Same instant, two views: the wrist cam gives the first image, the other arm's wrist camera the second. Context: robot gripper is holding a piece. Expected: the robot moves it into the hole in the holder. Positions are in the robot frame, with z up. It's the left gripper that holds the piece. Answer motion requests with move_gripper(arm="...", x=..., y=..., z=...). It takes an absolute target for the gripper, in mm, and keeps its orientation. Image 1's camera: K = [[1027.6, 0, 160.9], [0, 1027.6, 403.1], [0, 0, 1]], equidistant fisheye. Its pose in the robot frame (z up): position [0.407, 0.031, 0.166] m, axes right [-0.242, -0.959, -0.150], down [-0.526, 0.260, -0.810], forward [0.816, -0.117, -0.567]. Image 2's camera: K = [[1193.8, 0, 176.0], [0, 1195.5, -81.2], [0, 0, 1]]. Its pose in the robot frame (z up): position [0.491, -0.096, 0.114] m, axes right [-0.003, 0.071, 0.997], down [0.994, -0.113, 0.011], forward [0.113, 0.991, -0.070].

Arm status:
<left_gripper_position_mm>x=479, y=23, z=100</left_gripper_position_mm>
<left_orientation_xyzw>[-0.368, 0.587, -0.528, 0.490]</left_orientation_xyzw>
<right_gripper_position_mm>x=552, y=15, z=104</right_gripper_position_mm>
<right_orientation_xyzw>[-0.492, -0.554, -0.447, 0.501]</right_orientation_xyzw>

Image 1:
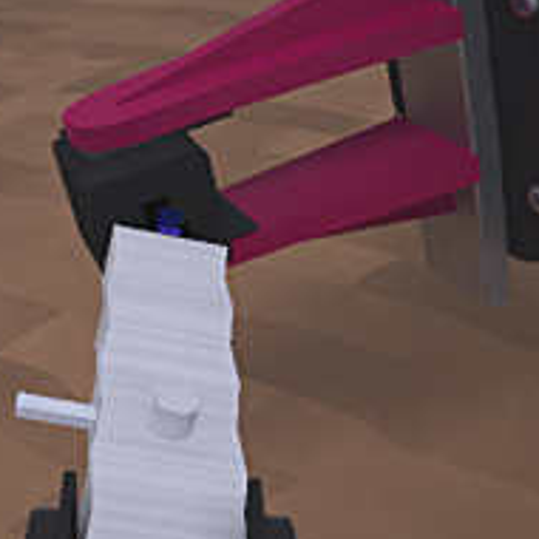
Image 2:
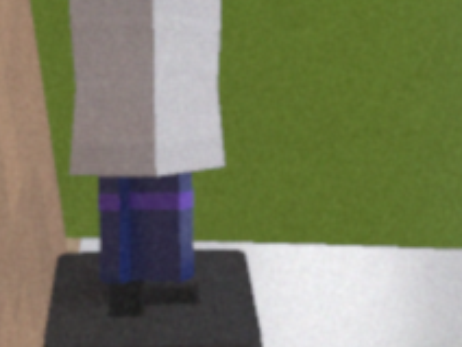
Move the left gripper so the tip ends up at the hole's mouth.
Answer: move_gripper(arm="left", x=481, y=23, z=100)
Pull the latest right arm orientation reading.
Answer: [-0.492, -0.554, -0.447, 0.501]
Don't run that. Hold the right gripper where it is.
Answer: move_gripper(arm="right", x=552, y=15, z=104)
